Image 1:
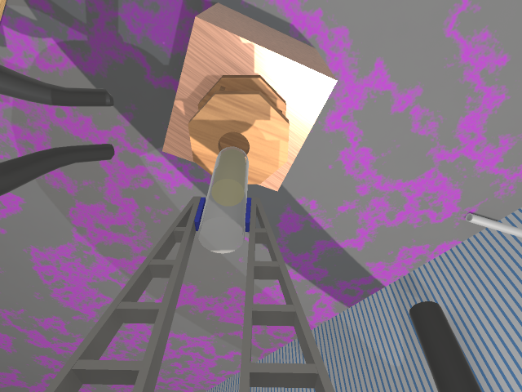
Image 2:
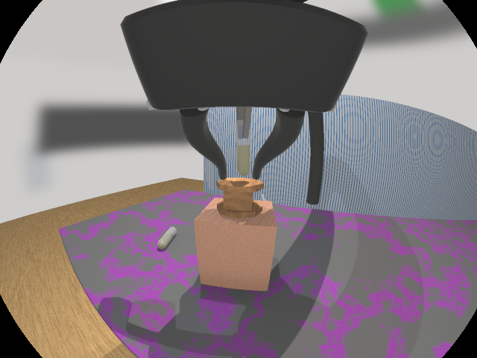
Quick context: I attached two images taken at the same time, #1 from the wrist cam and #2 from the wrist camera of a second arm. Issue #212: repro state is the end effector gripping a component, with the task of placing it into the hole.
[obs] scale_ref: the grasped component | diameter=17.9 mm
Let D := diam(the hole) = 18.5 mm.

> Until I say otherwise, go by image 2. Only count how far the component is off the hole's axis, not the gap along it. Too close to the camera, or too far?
Too far.
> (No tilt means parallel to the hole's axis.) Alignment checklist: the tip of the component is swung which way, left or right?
right
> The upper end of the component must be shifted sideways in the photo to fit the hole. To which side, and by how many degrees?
Right, 3°
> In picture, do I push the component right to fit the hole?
No
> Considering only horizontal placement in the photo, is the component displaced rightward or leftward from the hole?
It's displaced rightward.
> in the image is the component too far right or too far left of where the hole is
too far right
